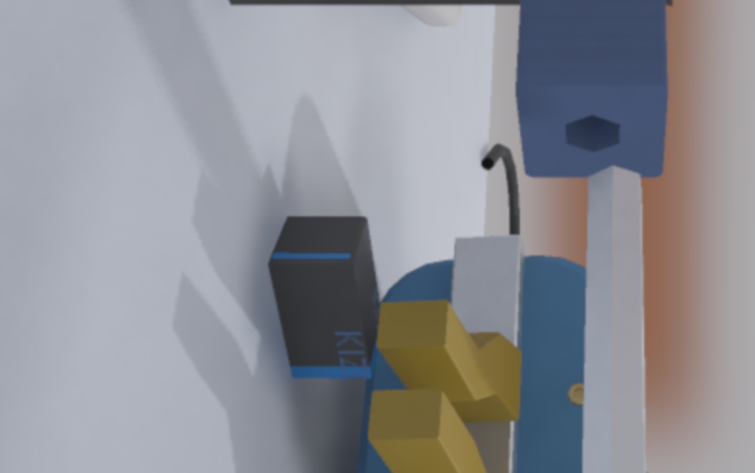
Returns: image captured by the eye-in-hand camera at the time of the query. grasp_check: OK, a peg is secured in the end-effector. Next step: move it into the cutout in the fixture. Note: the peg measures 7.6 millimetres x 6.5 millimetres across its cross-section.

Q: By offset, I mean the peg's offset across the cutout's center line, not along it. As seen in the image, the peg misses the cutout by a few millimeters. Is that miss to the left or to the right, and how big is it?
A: To the right, 3.0 mm
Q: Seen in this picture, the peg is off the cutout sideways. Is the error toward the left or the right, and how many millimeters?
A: Toward the right, 3.0 mm
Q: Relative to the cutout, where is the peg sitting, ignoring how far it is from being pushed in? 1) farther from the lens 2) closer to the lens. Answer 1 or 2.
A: 2
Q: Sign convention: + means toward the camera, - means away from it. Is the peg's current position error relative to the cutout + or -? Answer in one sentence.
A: The error is +.
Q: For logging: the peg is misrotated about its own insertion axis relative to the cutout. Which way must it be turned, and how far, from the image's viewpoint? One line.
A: clockwise 5 degrees
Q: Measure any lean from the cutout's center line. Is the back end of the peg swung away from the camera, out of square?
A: No
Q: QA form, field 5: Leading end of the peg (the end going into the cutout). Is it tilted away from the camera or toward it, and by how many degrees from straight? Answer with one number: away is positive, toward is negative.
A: 7°
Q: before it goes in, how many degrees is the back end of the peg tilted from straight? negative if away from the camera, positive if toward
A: +7°
